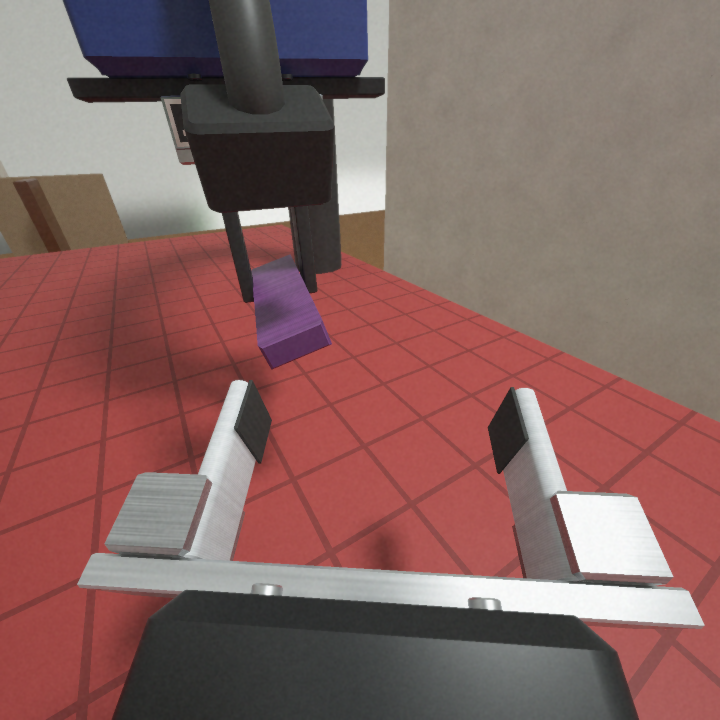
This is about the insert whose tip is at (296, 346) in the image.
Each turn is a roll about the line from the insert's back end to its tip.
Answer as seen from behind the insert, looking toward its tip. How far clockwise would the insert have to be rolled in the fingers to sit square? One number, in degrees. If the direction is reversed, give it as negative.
-14
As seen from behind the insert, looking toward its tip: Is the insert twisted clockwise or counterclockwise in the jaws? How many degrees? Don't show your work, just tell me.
14 degrees clockwise
